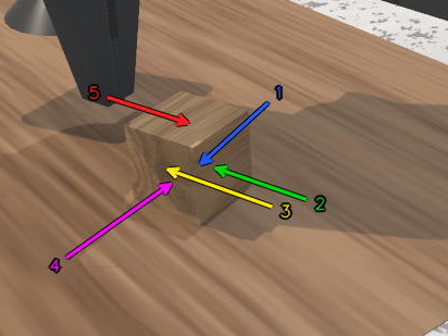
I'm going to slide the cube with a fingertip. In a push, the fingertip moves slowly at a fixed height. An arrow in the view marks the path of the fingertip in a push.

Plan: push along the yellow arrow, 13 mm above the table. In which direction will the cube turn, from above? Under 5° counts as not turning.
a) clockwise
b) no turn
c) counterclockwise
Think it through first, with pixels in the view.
The push goes from [271, 206] to [168, 169].
In the view, it goes mostly left.
The center of mass is at [190, 155].
The push's line passes below the center of mass.
Pushing left, below the center of mass, turns it clockwise.
Answer: a
